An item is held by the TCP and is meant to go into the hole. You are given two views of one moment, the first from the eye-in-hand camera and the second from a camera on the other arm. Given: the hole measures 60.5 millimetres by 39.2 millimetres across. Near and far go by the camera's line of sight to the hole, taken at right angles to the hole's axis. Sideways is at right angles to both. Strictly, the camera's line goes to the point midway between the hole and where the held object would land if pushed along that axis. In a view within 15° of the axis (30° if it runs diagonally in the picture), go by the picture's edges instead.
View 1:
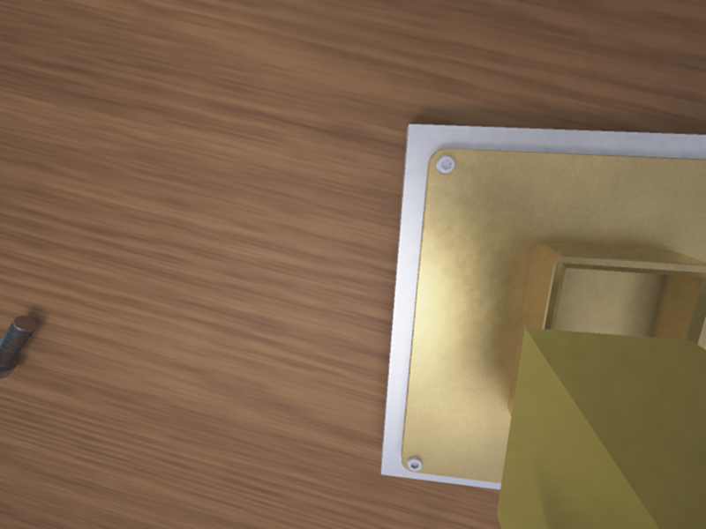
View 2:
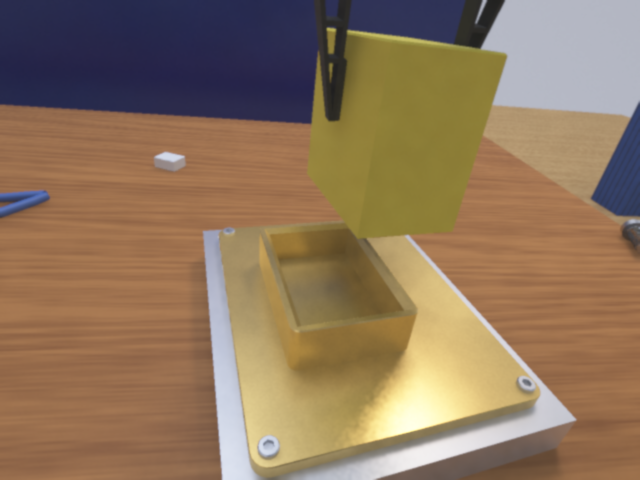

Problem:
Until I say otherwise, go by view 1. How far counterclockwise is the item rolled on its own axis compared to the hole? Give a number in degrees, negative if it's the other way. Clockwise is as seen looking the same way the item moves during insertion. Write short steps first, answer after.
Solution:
Across its leading end, its midline runs from (511, 425) to (658, 441)
Matched to the hole, that would run from (511, 424) to (658, 442)
So it's rolled about 1° counterclockwise
Answer: 1
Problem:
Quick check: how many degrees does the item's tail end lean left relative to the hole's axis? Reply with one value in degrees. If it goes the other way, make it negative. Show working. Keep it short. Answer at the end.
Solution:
Leading end at (583, 433)
20 mm back along its center line: (622, 495)
If it were straight, that would be at (626, 494)
The difference has a component of 3.4 px left
At about 4.64 px/mm, that's 3.4 / 4.64 = 0.7 mm
Its tail end leans asin(0.7 / 20) = 2° that way, so its leading end points right
Answer: 2
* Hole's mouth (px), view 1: (616, 365)
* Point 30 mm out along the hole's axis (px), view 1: (683, 428)
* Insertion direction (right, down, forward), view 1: [0.12, -0.24, 0.96]
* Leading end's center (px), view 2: (371, 200)
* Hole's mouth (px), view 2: (329, 264)
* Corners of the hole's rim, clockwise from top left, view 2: (269, 230), (348, 224), (405, 306), (301, 321)
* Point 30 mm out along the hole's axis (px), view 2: (337, 198)
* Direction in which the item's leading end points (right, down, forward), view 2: [-0.11, 0.86, 0.49]
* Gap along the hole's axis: 23.7 mm
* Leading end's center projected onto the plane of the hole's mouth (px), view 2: (363, 248)
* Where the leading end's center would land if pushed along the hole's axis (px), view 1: (549, 384)
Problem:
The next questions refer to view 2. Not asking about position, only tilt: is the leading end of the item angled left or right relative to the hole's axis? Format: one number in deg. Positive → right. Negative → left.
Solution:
-1
